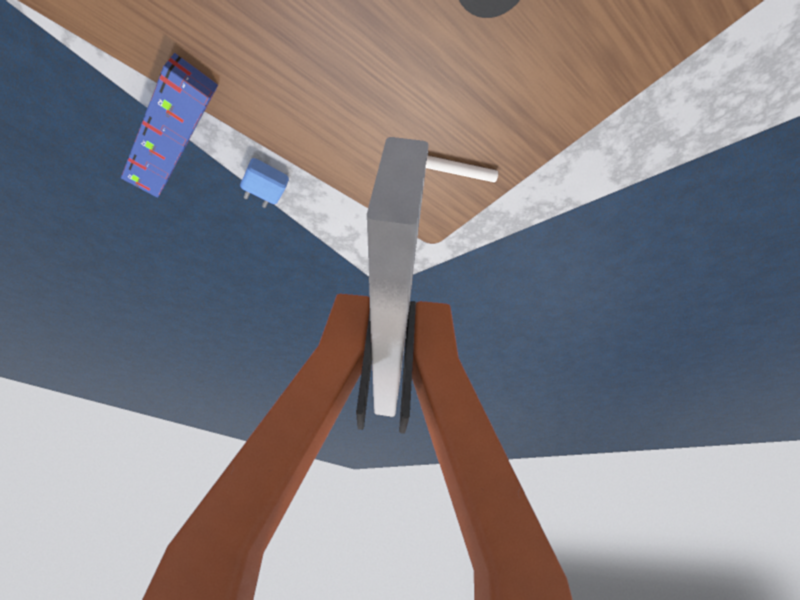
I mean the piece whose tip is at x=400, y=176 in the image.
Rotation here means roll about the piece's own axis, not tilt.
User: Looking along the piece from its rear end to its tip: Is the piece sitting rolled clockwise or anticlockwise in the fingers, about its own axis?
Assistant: Anticlockwise
